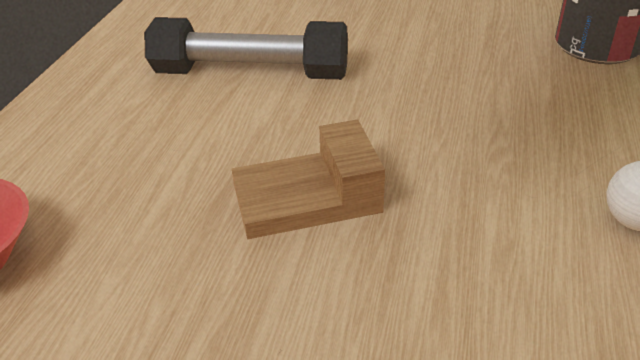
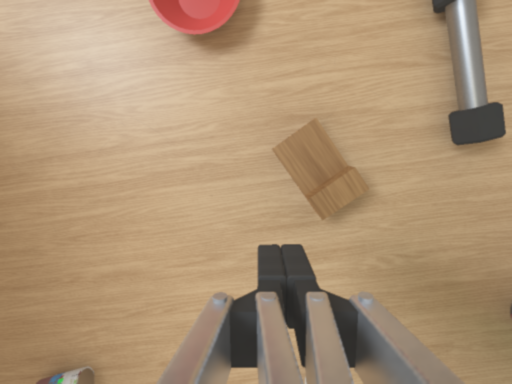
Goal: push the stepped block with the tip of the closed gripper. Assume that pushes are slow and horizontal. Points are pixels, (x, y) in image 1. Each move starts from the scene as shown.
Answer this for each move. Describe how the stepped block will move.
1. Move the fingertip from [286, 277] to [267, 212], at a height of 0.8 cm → It slides, and turns clockwise by about 20° (seen from above).
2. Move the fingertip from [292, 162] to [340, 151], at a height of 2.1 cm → It slides, and turns clockwise by about 25° (seen from above).
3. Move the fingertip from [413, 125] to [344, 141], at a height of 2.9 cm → It slides, and turns counterclockwise by about 15° (seen from above).
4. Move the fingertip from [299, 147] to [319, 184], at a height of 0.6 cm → It slides along with almost no turn.
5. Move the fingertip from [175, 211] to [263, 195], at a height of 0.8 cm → It slides along with almost no turn.
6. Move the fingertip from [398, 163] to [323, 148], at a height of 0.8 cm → It slides, and turns counterclockwise by about 35° (seen from above).
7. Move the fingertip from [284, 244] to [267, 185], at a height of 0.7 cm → It slides, and turns clockwise by about 50° (seen from above).
